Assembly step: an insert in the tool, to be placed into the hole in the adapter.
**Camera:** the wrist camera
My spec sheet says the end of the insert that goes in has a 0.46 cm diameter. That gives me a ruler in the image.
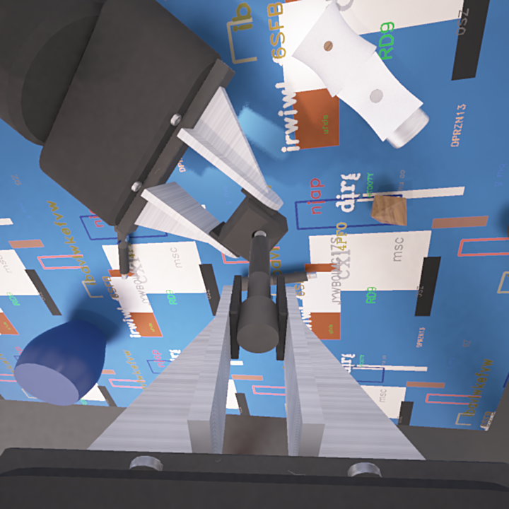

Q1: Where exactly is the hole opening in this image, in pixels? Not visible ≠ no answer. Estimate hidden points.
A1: (257, 236)
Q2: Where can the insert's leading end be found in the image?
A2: (260, 235)
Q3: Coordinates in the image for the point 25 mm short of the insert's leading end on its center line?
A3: (259, 269)
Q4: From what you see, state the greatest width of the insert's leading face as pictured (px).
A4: 11
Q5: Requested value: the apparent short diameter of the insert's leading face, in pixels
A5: 10
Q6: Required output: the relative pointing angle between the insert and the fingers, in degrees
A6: 0
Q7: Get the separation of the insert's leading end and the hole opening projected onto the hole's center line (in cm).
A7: 0.12
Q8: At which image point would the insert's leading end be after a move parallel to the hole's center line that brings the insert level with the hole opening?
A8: (260, 234)
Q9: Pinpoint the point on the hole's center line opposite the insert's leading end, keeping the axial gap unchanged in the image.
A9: (257, 237)
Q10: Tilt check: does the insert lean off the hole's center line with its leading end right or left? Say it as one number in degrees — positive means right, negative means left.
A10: 0
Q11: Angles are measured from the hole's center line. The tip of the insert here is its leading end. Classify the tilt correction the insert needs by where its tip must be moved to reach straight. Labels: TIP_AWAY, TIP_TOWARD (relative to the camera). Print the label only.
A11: TIP_AWAY
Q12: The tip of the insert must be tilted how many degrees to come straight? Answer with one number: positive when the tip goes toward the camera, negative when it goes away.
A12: -3°
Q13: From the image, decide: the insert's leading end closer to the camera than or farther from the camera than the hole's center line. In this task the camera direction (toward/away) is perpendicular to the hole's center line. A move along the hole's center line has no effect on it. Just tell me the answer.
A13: Closer
